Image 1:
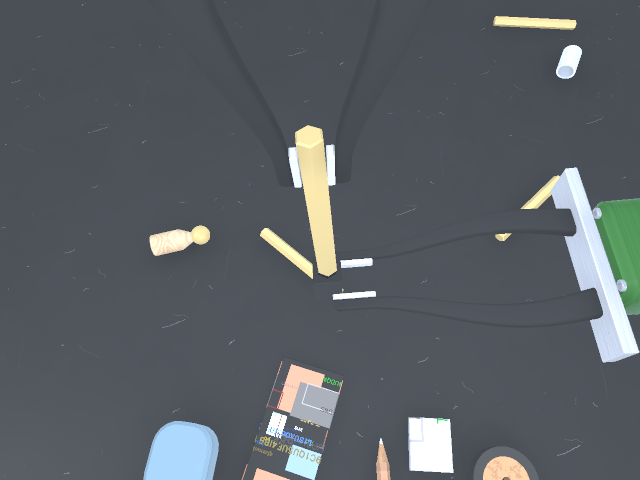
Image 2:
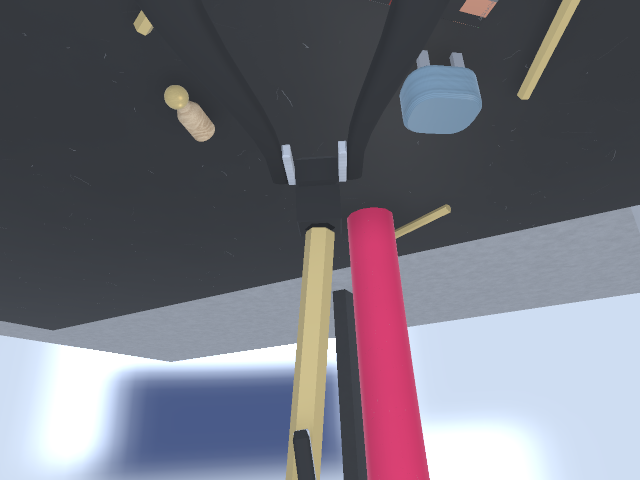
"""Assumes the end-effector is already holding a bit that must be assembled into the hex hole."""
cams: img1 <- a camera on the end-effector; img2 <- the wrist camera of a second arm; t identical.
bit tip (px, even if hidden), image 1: (327, 267)
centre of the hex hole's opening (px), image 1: (326, 268)
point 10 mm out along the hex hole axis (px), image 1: (326, 259)
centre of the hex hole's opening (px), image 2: (320, 228)
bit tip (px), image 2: (320, 230)
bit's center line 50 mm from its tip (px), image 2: (308, 394)
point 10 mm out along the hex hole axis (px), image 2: (321, 257)
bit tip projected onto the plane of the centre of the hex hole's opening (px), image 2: (320, 228)
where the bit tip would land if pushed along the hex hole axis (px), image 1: (327, 268)

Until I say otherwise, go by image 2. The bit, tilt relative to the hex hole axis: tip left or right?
right

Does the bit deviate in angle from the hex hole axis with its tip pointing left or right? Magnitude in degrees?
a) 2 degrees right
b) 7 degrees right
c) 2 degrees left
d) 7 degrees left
b

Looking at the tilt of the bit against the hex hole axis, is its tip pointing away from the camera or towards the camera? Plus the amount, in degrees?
towards, 2 degrees

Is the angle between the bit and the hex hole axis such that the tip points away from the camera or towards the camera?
towards

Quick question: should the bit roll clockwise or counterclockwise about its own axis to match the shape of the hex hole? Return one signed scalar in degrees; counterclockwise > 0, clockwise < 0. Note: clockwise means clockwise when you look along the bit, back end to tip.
-3

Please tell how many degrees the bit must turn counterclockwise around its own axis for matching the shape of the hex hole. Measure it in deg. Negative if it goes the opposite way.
-3

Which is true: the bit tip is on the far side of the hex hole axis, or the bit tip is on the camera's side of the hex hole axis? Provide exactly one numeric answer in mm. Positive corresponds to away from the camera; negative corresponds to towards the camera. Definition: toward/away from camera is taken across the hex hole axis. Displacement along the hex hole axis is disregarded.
0

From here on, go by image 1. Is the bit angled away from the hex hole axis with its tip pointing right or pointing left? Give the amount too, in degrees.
right, 2 degrees
